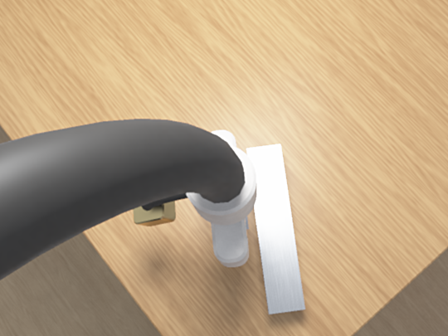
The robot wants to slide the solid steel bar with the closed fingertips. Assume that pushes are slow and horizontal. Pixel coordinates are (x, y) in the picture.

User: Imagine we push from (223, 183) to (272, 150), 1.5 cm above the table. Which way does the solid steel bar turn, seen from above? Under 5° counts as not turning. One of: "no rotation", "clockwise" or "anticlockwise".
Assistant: clockwise

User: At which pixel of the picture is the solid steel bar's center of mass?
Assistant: (274, 227)

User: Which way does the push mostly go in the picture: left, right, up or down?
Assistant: right
